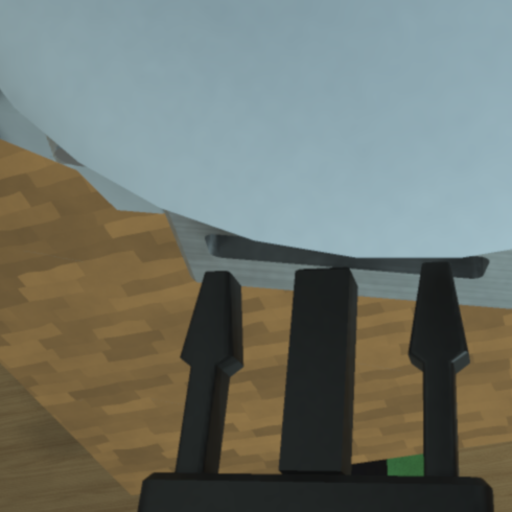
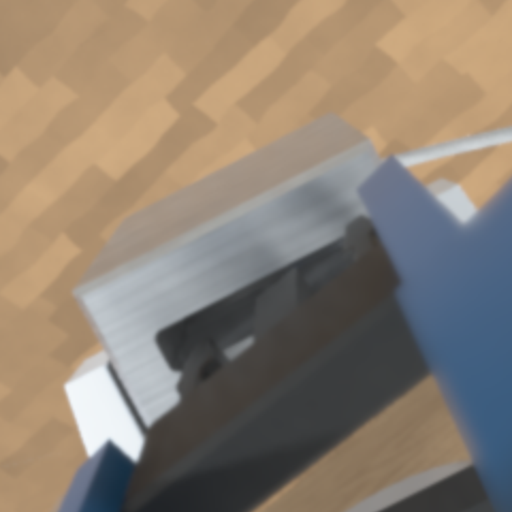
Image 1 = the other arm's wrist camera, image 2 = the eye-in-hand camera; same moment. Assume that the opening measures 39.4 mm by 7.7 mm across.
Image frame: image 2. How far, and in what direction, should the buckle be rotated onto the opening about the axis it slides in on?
12 degrees clockwise
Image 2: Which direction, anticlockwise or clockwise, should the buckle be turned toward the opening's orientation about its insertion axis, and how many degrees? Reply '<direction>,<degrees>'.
clockwise,12
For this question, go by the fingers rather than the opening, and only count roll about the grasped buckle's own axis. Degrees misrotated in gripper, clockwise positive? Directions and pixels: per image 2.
+6°
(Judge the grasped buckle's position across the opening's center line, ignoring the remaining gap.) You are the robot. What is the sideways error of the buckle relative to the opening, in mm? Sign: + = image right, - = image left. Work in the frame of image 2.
+2 mm
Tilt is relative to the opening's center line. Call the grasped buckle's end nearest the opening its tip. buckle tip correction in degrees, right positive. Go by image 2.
-2
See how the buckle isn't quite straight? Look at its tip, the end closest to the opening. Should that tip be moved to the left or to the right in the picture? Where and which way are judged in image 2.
Left
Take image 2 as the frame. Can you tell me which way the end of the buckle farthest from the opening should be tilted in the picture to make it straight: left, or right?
Right
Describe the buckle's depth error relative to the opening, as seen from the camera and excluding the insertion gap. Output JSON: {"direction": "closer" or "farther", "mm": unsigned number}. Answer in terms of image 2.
{"direction": "closer", "mm": 1}
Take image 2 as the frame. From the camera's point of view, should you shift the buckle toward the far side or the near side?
The far side
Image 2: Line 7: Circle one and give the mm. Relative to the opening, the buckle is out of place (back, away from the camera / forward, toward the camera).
Forward, toward the camera, 1 mm
